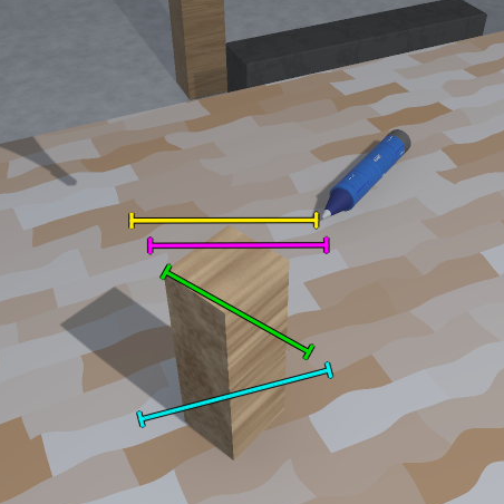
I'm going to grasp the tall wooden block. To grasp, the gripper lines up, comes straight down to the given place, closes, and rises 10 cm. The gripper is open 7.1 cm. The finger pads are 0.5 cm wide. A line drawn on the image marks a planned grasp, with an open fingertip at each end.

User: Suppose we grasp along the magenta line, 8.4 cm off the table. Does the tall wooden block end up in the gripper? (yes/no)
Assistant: no
